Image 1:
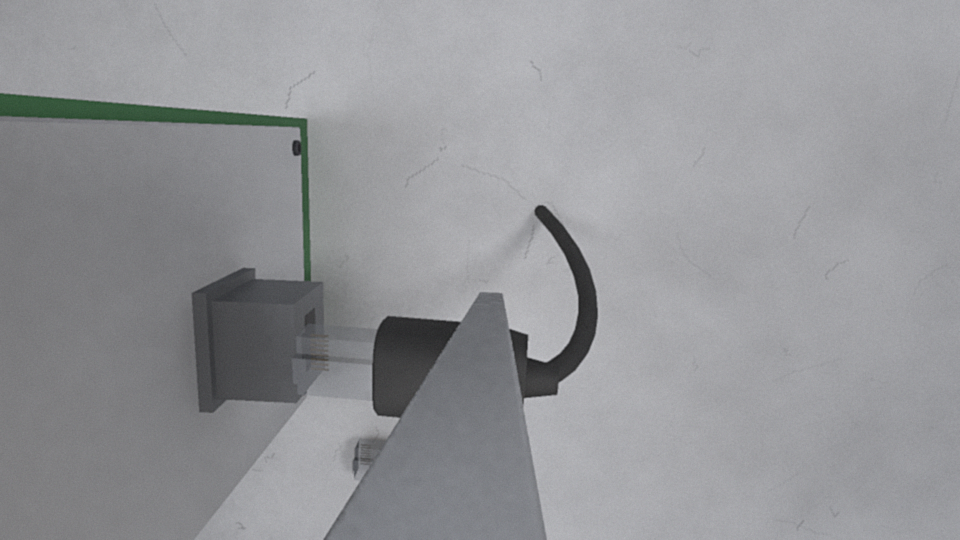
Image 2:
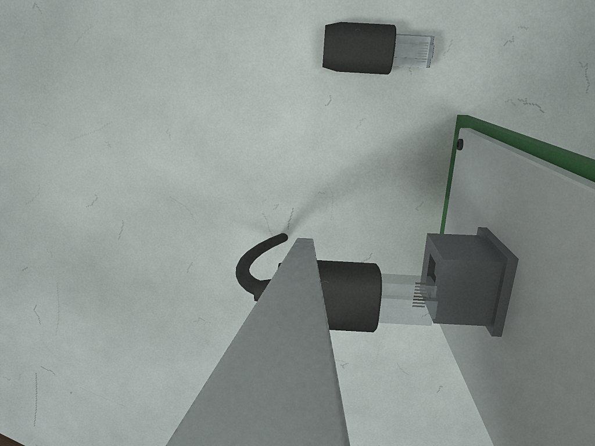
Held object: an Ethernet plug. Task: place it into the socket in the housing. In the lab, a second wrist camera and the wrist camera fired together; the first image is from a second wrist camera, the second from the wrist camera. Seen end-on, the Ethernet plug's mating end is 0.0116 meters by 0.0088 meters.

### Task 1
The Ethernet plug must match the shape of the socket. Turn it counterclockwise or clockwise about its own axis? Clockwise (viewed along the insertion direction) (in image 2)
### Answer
clockwise
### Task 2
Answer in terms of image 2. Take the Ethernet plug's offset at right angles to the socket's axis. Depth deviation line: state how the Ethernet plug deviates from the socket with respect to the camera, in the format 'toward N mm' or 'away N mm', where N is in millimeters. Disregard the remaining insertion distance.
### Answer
toward 11.5 mm
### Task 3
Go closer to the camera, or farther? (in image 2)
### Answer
Farther.
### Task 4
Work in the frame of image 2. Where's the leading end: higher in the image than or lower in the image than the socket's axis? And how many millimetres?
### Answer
6.9 mm lower
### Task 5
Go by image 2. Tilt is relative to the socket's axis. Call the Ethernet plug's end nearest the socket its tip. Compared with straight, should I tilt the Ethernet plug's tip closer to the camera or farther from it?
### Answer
Closer to the camera.
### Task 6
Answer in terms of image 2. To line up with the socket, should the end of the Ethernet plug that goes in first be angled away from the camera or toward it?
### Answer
toward
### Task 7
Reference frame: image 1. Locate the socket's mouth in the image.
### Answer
(310, 339)
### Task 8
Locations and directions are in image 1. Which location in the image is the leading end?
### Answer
(302, 358)
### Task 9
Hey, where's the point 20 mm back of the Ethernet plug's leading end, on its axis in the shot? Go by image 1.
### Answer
(407, 367)
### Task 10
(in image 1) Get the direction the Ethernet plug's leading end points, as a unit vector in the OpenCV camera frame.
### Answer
[-0.99, -0.07, 0.07]
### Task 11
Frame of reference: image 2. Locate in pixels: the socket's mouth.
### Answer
(430, 276)
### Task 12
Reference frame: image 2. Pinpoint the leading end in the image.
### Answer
(431, 300)
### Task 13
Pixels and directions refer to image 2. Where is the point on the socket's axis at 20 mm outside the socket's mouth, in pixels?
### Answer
(363, 273)
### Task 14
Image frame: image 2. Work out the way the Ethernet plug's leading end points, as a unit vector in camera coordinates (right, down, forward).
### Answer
[1.00, 0.06, 0.00]
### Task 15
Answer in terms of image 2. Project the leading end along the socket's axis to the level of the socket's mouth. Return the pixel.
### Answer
(441, 301)
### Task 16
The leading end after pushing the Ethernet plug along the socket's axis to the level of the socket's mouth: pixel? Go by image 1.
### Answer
(288, 357)
